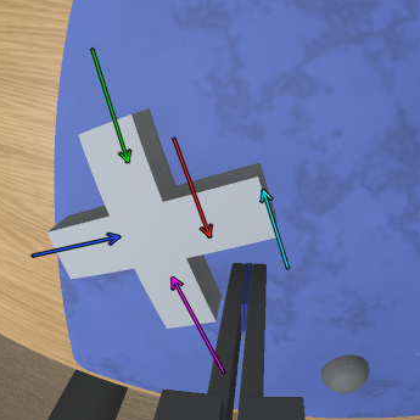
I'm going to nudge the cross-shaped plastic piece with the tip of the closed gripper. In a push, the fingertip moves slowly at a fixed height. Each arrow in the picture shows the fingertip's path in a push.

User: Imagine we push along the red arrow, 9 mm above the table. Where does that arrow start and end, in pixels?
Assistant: From [174, 138] to [209, 236]

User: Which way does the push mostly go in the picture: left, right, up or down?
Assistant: down

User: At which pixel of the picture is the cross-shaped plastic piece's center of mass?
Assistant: [154, 227]

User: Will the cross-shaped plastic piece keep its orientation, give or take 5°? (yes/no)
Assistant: no
